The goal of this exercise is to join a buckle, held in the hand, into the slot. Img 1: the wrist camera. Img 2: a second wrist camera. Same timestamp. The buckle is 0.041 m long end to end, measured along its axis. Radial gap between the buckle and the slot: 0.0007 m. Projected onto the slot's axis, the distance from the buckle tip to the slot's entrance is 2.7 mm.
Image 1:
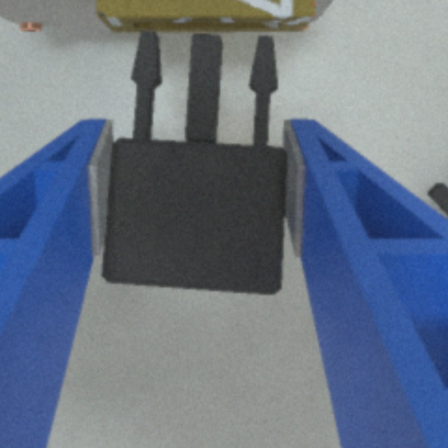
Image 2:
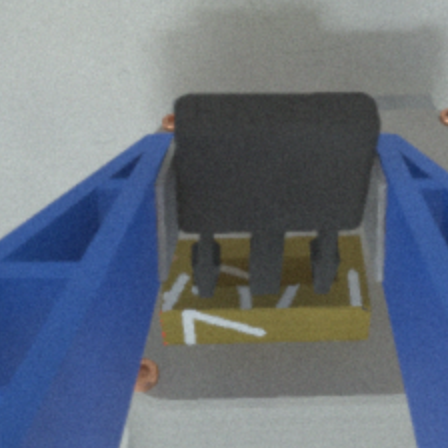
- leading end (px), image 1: [207, 36]
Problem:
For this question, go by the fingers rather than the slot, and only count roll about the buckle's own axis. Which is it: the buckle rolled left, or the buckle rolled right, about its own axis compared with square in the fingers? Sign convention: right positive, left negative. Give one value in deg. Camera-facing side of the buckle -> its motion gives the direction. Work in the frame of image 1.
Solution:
-5
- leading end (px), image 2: [263, 282]
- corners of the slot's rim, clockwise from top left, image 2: [193, 258], [335, 255], [338, 284], [191, 287]
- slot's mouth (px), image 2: [265, 271]
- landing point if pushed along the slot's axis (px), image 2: [263, 293]
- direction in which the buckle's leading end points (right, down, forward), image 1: [0.06, -0.98, 0.17]
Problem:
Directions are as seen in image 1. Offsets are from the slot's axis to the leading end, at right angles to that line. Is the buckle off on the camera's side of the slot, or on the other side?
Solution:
the camera's side
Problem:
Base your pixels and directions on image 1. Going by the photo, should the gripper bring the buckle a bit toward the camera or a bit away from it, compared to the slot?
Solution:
A bit away from the camera, 4.9 mm.
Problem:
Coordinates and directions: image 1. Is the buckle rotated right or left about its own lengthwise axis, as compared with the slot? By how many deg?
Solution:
left, 3 degrees
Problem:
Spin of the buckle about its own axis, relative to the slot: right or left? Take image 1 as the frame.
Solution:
left
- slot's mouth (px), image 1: [206, 25]
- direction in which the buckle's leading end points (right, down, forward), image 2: [-0.06, 0.75, 0.66]
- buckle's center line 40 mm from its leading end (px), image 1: [191, 281]
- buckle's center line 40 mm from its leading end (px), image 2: [277, 113]
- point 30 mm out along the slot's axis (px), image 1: [206, 198]
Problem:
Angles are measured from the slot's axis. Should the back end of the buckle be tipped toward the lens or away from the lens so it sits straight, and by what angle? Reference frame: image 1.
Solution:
Away from the lens, 5°
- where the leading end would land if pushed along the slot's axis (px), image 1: [207, 20]
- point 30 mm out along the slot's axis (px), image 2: [262, 143]
